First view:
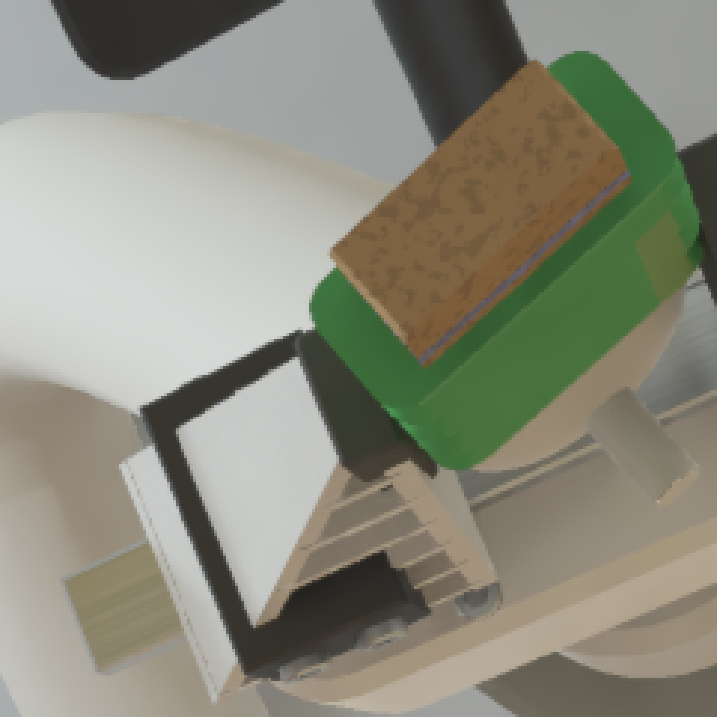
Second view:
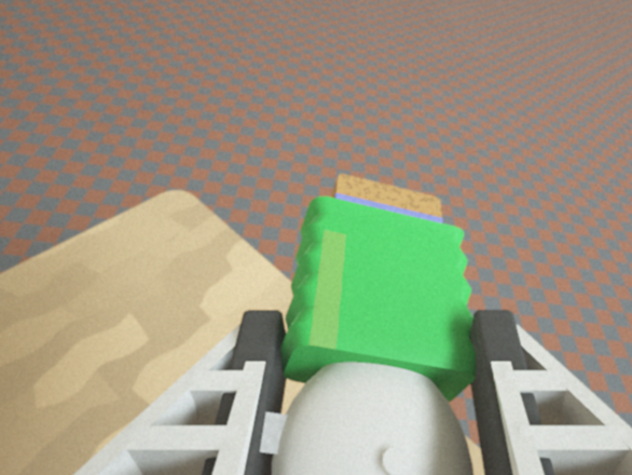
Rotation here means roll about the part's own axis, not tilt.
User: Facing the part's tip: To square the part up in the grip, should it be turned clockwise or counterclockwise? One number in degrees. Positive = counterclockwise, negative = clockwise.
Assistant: -18
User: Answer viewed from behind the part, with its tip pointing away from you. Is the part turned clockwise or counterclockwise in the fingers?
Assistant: clockwise
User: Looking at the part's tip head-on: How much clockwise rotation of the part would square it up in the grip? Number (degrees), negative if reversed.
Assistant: 18
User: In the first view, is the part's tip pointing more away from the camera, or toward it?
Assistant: toward
